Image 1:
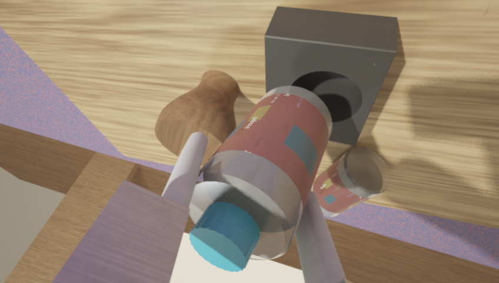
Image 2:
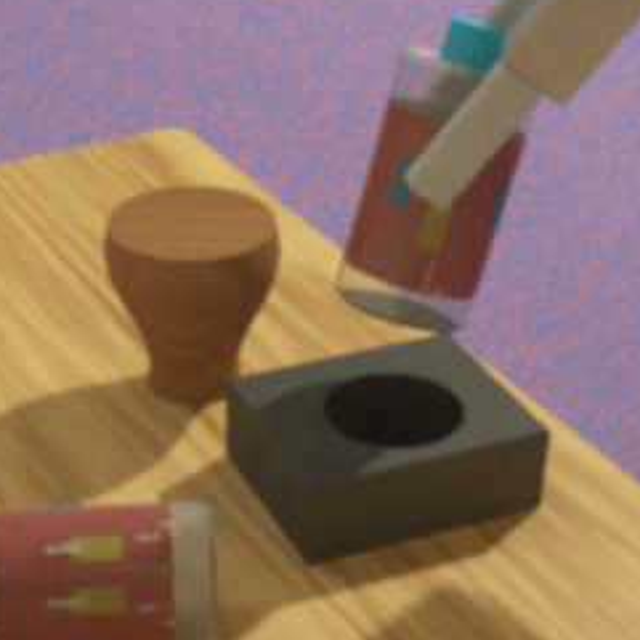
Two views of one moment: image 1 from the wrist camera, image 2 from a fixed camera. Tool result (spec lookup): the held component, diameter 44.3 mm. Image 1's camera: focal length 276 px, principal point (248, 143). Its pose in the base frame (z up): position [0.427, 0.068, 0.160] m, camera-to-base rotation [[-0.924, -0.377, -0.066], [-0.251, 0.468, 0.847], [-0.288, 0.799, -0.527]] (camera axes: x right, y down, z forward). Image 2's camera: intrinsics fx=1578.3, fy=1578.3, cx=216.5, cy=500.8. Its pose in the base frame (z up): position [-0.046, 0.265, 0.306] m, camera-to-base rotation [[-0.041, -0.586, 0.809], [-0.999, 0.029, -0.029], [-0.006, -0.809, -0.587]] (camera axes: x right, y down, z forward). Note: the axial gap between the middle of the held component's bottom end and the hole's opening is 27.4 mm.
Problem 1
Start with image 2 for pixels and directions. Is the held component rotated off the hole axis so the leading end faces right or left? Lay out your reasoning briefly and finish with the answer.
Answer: Leading end at (398, 310)
50 mm back along its center line: (445, 158)
If it were straight, that would be at (408, 164)
The difference has a component of 36.8 px right
At about 3.29 px/mm, that's 36.8 / 3.29 = 11.2 mm
Its rear end leans asin(11.2 / 50) = 13° that way, so its leading end points left
So: left
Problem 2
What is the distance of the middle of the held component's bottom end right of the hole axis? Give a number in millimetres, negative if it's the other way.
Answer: -0.7
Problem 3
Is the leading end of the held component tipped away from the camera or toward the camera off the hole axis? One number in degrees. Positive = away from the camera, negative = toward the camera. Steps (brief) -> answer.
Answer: If it were straight, the held component would be seen about 61° from end-on
It's seen about 77° from end-on
Its rear end leans 77 - 61 = 16° away from the camera, so its leading end points toward the camera
So: -16
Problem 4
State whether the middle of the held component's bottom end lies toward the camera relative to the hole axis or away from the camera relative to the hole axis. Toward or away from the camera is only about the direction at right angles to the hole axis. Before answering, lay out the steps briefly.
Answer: Image 2: leading end at (398, 310), hole at (393, 409)
Image 1: leading end at (293, 120), hole at (323, 99)
Let g be the gap along the axis, d the offset away from image 2's camera, and s the offset to the right in image 2
s ≈ -0.7 mm
In image 2 it looks 31.8 mm out along the axis: 0.84 g + 0.54 d = 31.8
In image 1 it looks -14.4 mm across the axis (right is positive): -0.87 d + 0.5 s = -14.4
Solving: g = 27.5 mm, d = 16.1 mm
So: away
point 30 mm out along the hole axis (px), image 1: (316, 136)
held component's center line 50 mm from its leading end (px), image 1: (261, 175)
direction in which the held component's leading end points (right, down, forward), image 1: [0.41, -0.55, 0.73]
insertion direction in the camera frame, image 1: [0.29, -0.80, 0.53]
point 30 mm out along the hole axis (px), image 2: (399, 328)
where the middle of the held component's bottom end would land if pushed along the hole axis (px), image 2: (393, 383)
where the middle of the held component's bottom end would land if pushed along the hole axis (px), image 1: (302, 87)
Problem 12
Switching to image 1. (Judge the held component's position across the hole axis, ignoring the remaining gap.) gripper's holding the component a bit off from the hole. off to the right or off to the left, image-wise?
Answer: to the left
